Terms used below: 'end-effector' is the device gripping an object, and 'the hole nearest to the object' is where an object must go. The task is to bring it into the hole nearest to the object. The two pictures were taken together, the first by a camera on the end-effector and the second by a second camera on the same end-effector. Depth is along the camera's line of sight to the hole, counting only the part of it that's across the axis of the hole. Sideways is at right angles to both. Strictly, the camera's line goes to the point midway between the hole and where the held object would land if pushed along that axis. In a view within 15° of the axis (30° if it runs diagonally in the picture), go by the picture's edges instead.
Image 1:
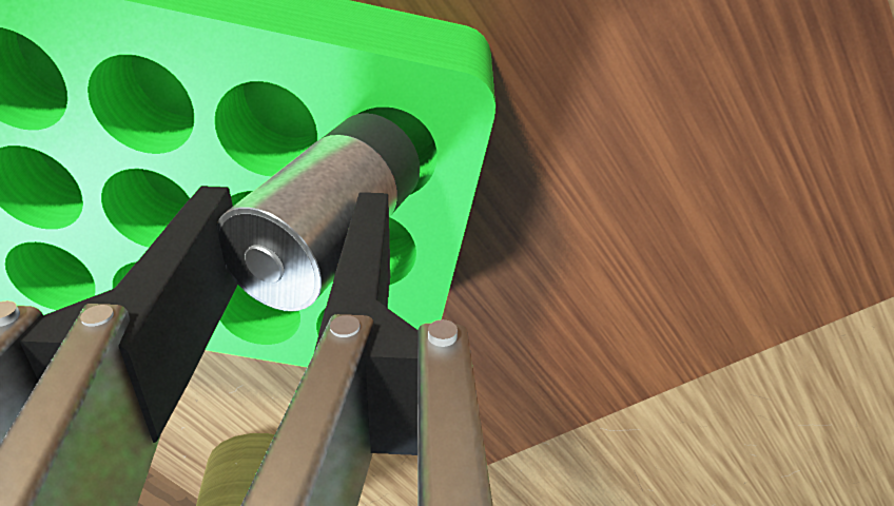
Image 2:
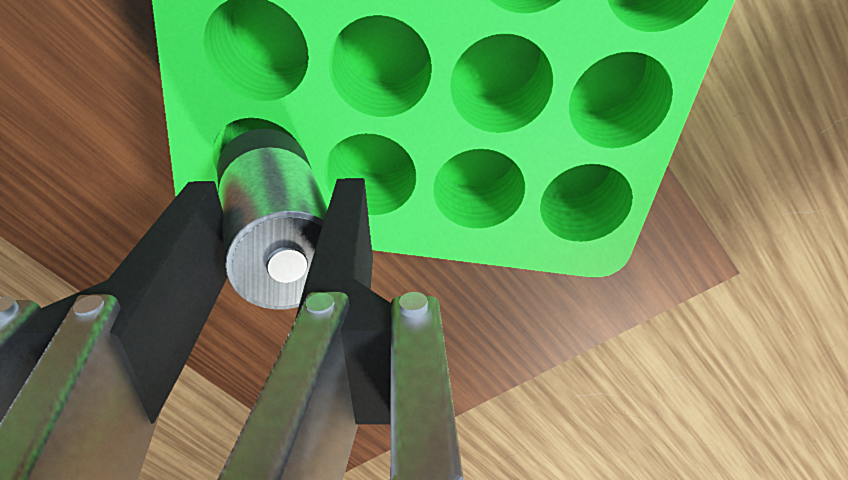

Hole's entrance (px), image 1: (386, 154)
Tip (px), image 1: (376, 158)
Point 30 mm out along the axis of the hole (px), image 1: (372, 211)
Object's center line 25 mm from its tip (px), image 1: (328, 204)
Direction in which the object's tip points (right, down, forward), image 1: [0.38, -0.54, 0.75]
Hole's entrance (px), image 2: (259, 161)
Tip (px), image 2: (264, 170)
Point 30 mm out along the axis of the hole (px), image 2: (229, 216)
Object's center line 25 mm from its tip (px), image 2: (274, 211)
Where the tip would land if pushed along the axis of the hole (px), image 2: (267, 163)
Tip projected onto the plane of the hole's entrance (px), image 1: (378, 151)
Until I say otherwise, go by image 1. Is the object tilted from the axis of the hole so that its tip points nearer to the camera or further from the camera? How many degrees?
7° nearer
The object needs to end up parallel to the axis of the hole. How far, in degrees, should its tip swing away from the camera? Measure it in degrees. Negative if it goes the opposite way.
7
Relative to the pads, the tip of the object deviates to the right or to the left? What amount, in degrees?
20° right
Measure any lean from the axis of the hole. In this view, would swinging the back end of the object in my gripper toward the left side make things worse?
Yes
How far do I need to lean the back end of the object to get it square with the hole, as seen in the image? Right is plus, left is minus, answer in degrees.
19°
